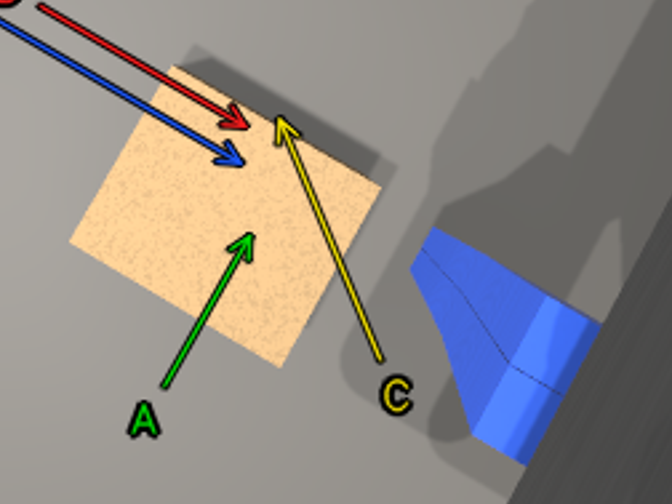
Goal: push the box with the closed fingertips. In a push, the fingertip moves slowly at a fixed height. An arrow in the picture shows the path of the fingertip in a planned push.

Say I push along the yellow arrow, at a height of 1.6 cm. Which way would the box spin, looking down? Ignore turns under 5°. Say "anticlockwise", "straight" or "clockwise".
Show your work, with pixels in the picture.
The push goes from [380, 360] to [279, 119].
In the picture, it goes mostly up.
The center of mass is at [225, 204].
The push's line passes right of the center of mass.
Pushing up, right of the center of mass, turns it counterclockwise.
Answer: anticlockwise
